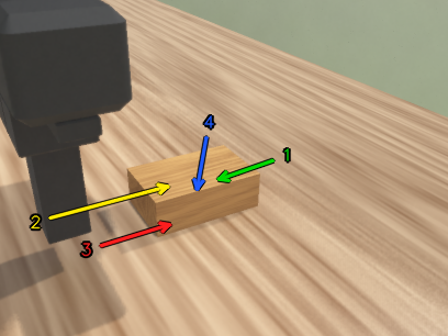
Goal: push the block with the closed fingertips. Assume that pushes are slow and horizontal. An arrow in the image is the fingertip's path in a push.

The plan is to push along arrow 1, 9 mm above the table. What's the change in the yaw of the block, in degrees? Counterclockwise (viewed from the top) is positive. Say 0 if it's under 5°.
0
